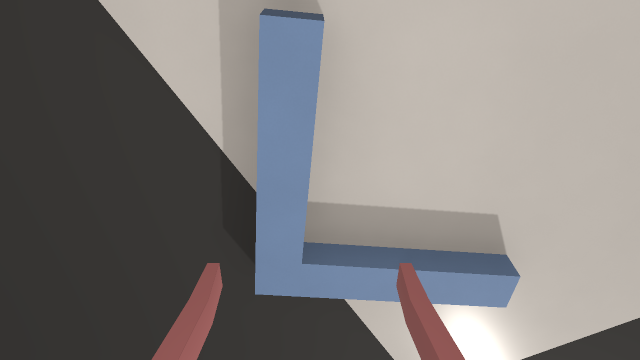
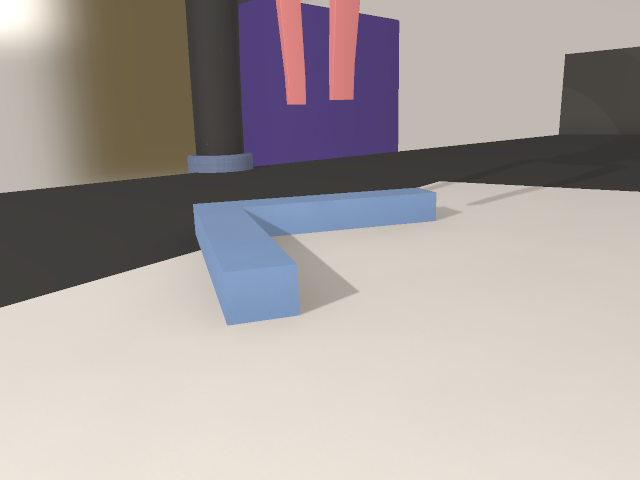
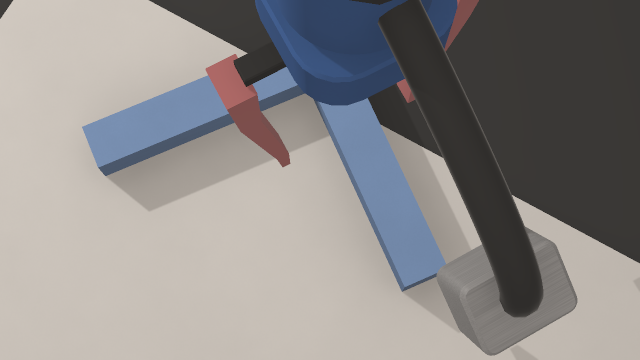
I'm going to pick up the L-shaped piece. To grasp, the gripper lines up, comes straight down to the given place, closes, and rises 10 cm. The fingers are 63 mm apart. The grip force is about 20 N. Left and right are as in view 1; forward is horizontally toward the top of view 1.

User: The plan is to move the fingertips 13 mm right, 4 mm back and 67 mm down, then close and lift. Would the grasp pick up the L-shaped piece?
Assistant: No.

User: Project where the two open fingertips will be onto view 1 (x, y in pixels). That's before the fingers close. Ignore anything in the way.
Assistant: (274, 185) and (397, 186)
